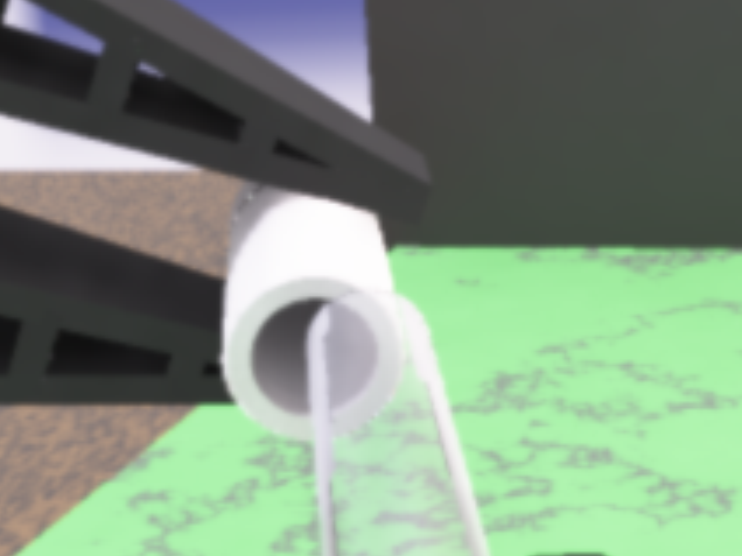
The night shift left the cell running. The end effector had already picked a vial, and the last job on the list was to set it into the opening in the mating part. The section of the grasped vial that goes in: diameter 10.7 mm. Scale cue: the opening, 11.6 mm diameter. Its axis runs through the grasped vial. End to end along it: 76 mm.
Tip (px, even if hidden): (368, 343)
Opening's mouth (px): (314, 358)
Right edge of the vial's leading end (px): (422, 336)
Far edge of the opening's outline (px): (322, 417)
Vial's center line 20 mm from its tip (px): (383, 431)
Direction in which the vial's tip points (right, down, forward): [-0.11, -0.29, 0.95]
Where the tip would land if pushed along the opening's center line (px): (364, 320)
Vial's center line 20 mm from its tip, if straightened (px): (383, 431)
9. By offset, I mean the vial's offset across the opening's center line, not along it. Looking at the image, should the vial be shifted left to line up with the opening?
Yes
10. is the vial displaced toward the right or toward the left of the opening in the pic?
toward the right
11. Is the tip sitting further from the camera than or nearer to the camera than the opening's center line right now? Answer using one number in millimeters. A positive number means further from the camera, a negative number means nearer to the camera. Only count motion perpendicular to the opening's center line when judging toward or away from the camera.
-3.0
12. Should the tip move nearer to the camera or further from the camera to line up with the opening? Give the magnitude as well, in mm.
3.0 mm further
